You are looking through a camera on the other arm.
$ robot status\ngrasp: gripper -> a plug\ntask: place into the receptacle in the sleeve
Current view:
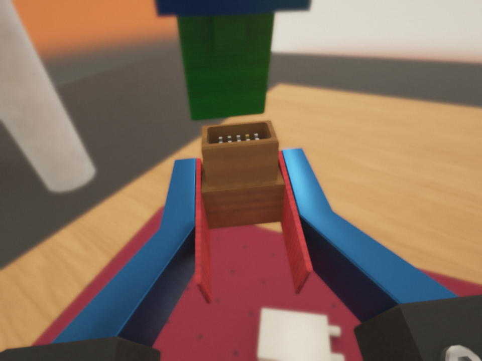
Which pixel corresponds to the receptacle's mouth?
(238, 132)

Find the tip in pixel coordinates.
(226, 108)

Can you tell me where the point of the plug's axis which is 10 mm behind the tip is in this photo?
(224, 50)

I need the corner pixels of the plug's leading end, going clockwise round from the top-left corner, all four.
(188, 101), (256, 95), (265, 114), (191, 122)

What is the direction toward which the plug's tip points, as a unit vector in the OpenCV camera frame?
[-0.02, 0.66, 0.75]

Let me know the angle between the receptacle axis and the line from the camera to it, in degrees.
60°

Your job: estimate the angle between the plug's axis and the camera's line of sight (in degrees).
57°

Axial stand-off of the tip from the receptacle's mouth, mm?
8 mm

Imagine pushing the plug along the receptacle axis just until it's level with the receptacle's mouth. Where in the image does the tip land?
(229, 146)

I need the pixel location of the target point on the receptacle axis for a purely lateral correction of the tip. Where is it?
(235, 95)

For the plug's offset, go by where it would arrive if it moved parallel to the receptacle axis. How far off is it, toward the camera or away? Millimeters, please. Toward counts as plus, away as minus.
+5 mm

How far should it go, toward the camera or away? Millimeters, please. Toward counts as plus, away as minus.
-5 mm

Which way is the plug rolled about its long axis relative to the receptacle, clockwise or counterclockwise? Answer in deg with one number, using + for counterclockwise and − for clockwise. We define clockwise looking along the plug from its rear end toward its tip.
+7

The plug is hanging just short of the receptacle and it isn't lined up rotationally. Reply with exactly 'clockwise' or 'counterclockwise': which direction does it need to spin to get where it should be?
clockwise

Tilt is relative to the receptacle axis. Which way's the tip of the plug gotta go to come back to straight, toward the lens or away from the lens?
Toward

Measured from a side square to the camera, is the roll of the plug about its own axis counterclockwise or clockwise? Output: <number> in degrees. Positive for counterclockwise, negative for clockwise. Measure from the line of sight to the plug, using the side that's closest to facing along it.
+9

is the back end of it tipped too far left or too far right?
right

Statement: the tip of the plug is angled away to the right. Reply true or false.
false
